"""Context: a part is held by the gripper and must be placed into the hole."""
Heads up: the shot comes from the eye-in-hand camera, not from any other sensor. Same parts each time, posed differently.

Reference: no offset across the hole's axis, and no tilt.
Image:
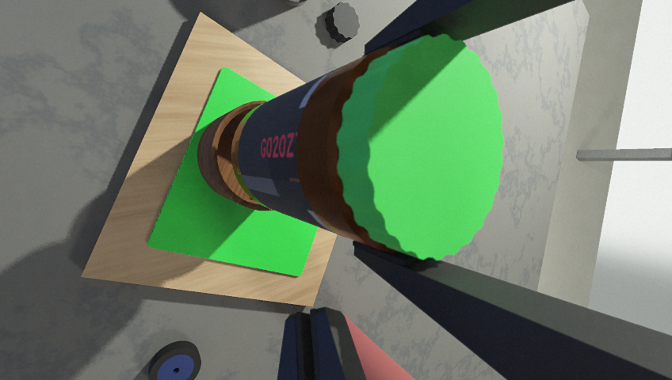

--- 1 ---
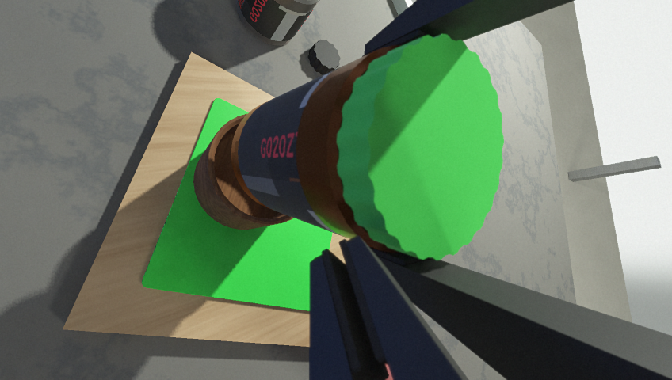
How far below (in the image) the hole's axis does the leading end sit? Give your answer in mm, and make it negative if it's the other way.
-2.5

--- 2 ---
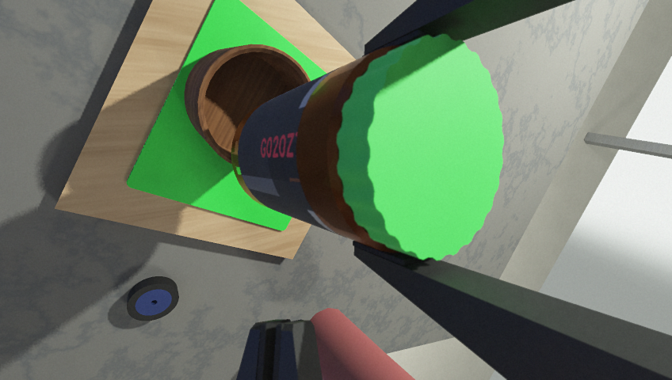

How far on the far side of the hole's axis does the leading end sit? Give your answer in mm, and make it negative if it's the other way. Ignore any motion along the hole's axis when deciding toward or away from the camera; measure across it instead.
16.8

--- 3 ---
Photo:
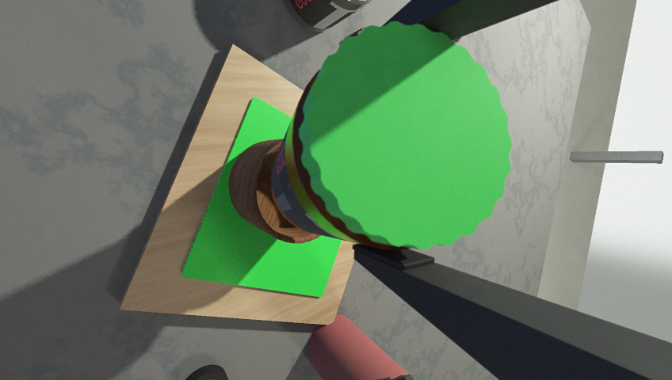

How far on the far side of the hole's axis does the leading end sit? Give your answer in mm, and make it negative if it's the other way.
0.7
